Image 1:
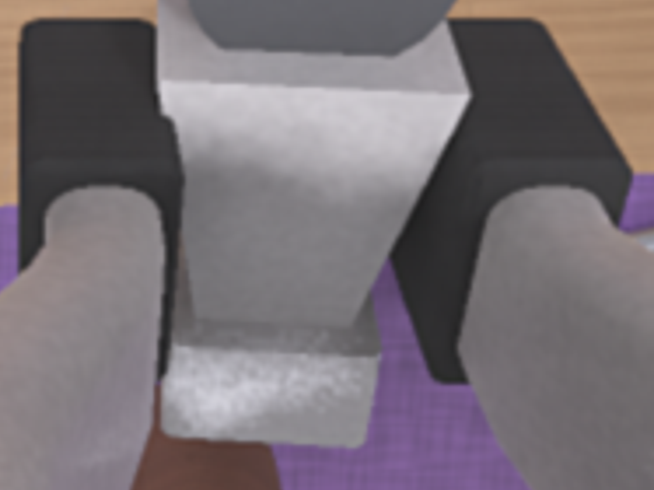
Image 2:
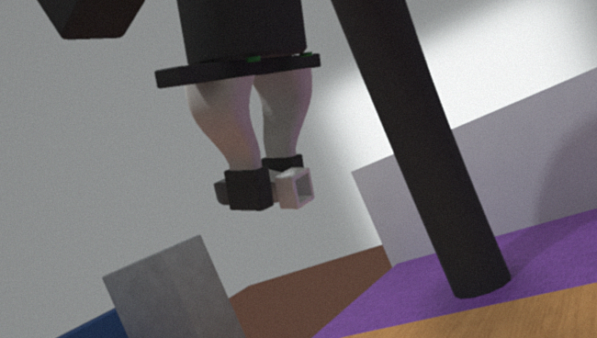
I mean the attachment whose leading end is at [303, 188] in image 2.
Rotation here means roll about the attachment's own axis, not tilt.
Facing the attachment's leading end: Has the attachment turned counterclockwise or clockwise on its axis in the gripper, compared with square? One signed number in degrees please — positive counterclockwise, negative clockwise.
+5

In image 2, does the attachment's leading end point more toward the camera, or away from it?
toward

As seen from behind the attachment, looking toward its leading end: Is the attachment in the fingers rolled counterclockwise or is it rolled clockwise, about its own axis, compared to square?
clockwise
